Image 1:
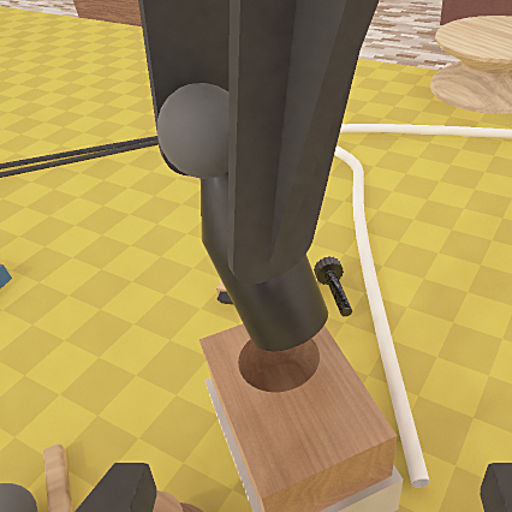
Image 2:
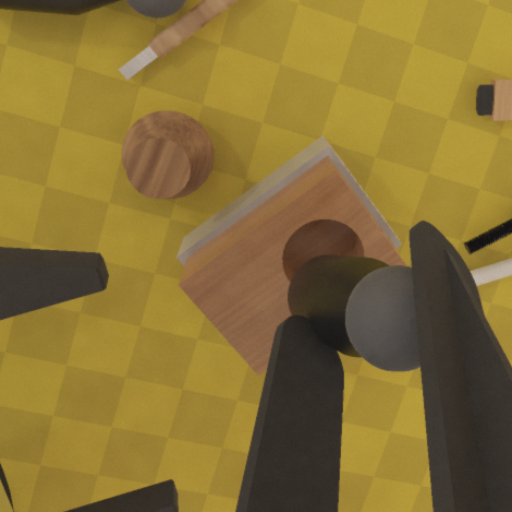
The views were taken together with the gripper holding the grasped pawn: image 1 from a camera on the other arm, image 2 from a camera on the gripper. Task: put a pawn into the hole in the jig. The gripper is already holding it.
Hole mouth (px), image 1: [279, 358]
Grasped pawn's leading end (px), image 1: [290, 325]
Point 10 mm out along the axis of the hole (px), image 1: [275, 338]
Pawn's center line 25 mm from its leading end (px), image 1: [259, 255]
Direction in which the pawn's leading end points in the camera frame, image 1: [0.32, 0.81, 0.50]
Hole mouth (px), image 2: [323, 258]
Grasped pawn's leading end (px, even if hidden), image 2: [327, 295]
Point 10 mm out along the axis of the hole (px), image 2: [326, 269]
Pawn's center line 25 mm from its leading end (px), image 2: [350, 303]
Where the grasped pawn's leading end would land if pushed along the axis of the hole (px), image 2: [322, 274]
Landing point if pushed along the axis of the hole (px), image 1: [294, 361]
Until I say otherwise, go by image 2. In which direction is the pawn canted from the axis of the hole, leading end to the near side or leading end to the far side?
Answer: Far side
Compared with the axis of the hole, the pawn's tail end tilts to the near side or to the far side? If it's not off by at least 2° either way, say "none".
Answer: Near side
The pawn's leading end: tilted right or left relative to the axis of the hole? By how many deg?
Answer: 13° left
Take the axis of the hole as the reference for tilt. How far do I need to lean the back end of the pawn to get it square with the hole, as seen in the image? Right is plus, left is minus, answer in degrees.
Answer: -13°
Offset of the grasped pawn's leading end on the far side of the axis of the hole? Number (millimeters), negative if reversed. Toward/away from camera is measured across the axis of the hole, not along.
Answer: 5.2
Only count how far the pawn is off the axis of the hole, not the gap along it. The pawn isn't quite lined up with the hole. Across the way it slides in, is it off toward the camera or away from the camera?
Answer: away
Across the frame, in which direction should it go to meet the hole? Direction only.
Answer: right
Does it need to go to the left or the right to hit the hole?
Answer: right
